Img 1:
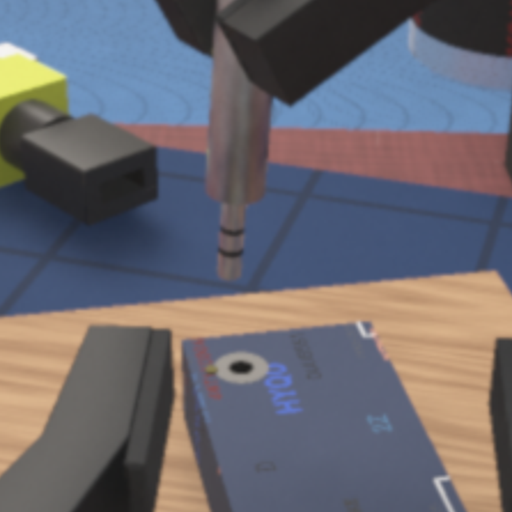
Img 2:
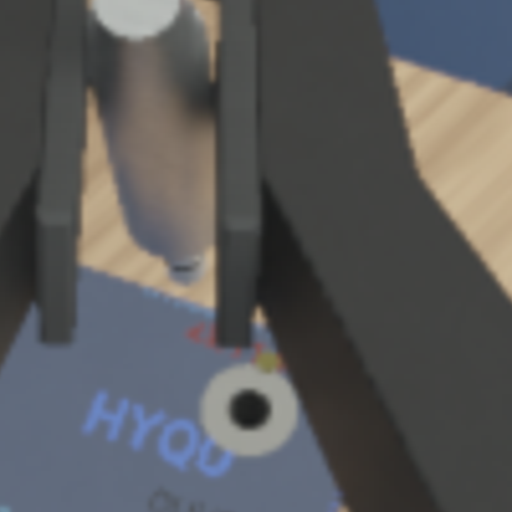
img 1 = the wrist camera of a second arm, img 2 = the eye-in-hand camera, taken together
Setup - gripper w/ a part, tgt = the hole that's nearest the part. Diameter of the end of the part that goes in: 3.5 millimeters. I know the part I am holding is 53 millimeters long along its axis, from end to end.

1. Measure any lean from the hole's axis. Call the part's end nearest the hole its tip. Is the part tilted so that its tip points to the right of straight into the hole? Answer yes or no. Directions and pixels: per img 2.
yes
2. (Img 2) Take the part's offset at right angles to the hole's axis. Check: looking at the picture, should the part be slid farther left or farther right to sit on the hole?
Farther right
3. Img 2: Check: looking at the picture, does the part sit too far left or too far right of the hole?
Too far left
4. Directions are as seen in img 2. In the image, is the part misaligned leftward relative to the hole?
Yes
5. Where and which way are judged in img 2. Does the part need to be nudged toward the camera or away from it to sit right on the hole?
Toward it
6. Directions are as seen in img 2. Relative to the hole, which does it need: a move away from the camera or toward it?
toward
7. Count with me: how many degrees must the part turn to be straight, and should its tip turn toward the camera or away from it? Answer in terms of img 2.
3 degrees, toward the camera.
